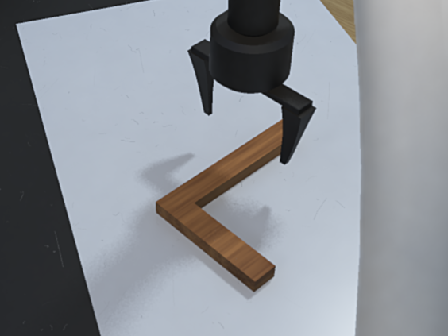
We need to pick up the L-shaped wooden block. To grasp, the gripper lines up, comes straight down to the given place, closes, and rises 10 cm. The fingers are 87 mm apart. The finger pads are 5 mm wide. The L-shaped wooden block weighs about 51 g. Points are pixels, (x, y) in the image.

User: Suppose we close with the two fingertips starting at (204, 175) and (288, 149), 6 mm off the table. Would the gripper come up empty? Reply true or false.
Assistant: true
